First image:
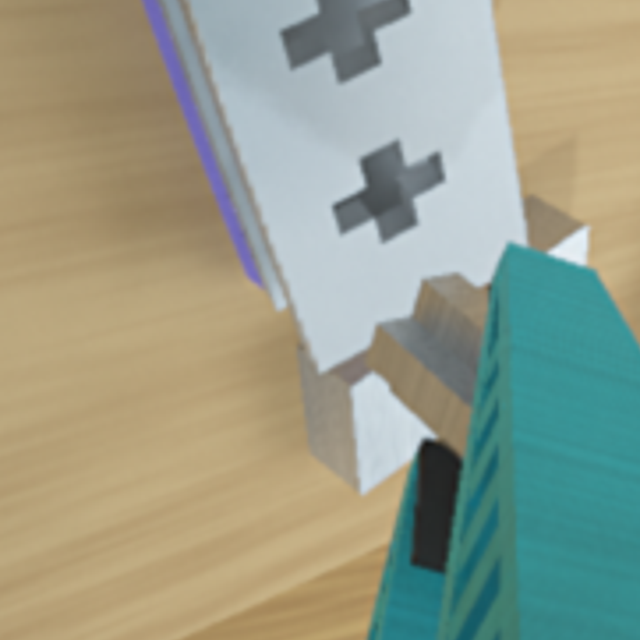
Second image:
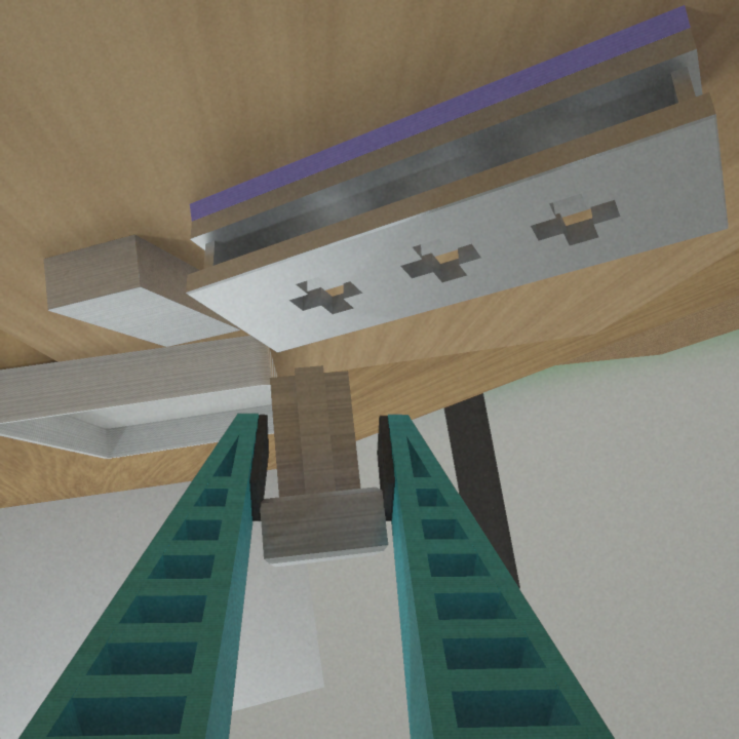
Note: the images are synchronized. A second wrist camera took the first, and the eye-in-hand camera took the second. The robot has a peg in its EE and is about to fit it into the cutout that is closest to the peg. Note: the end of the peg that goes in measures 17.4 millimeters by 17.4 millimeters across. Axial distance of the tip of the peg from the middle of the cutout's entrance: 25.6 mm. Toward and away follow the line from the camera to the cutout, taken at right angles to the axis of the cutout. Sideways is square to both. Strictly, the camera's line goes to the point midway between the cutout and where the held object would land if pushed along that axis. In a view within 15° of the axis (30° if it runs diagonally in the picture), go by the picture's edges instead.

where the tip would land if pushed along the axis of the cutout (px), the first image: (336, 217)
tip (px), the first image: (422, 332)
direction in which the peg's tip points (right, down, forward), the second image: [-0.11, -0.96, 0.27]
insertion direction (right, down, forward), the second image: [-0.03, -0.91, 0.40]
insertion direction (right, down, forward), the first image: [-0.55, -0.60, 0.58]
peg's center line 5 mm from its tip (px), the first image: (446, 353)
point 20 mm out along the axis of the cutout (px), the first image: (459, 278)
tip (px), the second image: (309, 378)
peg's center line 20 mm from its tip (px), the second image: (317, 465)
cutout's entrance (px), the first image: (390, 193)
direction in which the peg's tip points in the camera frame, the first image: [-0.68, -0.52, 0.52]
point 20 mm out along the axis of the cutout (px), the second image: (326, 369)
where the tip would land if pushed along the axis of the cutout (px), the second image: (309, 280)
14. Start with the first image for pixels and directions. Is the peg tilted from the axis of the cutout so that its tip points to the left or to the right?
left
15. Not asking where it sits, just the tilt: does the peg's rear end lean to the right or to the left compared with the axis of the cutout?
right
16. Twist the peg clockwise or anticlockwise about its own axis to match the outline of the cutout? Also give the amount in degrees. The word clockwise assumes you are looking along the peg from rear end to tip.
31 degrees anticlockwise
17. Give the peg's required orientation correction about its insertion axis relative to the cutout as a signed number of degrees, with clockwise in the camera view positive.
-31°
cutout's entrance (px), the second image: (325, 296)
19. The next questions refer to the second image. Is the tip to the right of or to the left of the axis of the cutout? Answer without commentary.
left
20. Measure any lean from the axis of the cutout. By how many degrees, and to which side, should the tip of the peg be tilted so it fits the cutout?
5° to the right
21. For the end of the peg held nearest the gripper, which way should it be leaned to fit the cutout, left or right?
left
